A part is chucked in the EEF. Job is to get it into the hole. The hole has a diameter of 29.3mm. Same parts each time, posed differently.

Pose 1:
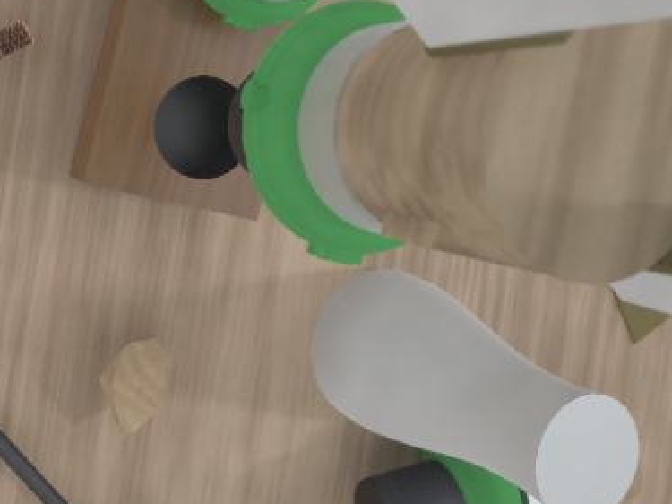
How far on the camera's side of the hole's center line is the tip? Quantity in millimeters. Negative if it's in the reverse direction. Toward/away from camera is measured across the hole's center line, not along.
-2

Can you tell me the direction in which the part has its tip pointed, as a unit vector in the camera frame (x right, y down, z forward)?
[-0.35, -0.03, 0.94]

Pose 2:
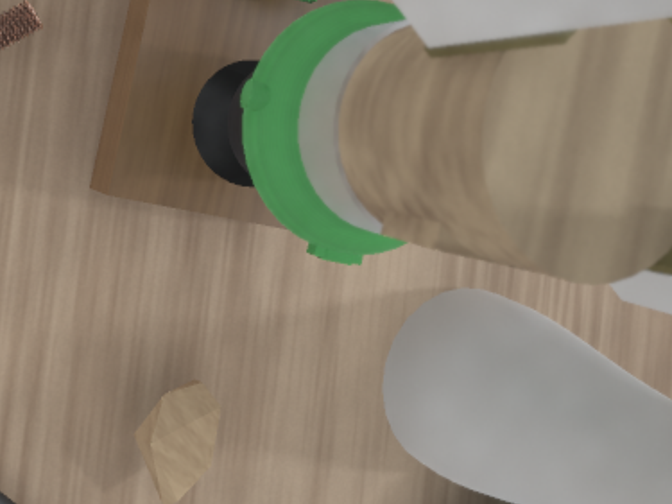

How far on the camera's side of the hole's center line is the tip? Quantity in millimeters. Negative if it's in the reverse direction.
-4

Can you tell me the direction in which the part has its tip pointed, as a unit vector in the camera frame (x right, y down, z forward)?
[-0.35, -0.03, 0.94]

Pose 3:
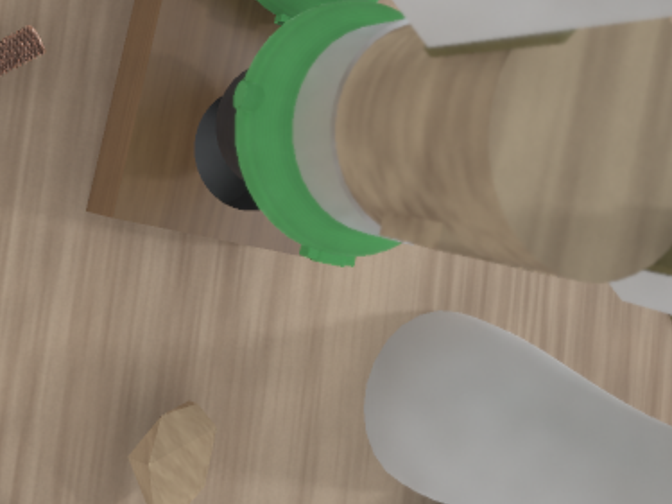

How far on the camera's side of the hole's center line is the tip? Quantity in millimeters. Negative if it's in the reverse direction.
+2

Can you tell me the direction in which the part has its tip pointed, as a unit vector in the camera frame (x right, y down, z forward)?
[-0.38, -0.02, 0.93]

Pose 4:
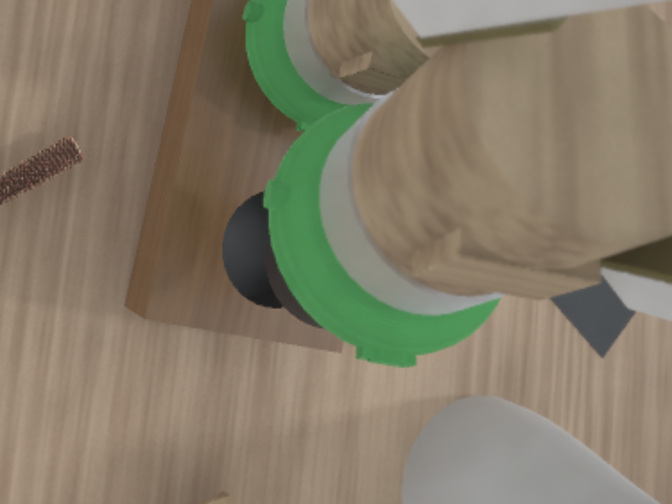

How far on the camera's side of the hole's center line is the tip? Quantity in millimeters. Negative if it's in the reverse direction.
-1

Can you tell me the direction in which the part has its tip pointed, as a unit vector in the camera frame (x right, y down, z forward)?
[-0.25, 0.35, 0.90]

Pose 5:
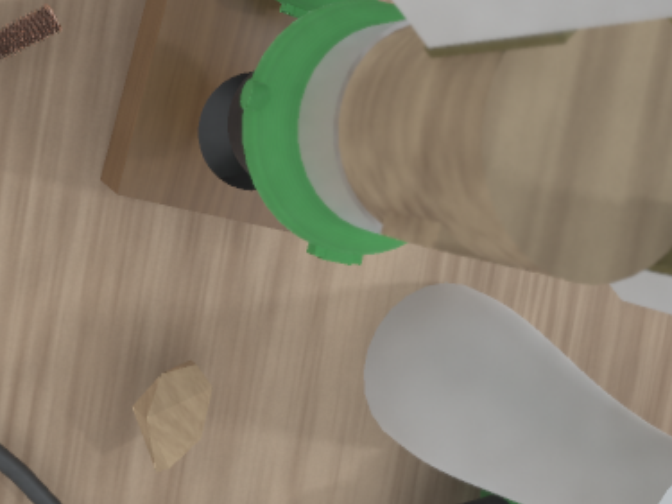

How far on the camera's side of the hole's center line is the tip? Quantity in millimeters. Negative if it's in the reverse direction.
+1

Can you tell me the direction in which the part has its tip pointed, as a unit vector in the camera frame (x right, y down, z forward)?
[-0.35, -0.03, 0.94]
